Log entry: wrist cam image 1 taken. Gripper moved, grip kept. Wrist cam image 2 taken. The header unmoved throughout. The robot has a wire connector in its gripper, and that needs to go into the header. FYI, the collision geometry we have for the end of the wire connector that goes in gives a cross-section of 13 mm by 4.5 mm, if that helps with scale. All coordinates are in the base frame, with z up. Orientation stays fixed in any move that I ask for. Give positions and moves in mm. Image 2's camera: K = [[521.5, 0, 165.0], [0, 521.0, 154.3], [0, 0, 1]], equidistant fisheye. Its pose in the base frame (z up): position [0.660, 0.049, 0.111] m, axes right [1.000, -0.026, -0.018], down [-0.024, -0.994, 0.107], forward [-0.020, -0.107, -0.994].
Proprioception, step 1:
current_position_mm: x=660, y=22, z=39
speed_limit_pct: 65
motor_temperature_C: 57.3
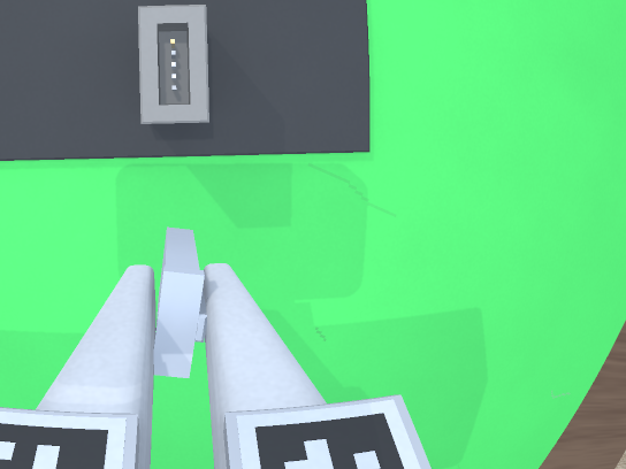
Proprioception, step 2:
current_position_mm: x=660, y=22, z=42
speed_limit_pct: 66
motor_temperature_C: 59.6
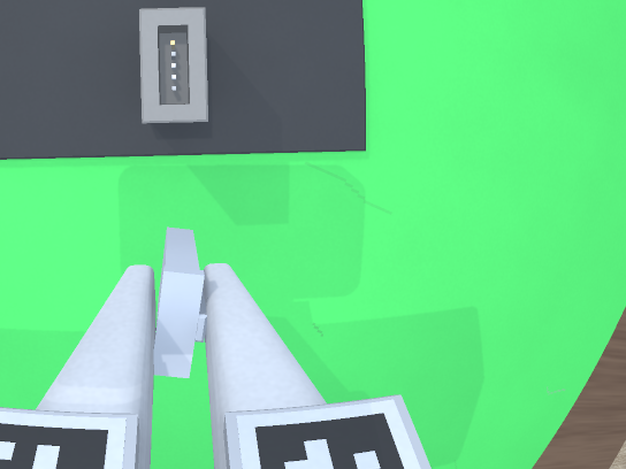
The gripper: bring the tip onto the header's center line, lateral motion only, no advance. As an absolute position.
x=661, y=56, z=42

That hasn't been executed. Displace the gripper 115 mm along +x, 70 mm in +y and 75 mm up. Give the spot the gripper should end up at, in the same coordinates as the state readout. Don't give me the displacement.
x=775, y=92, z=117

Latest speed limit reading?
66%
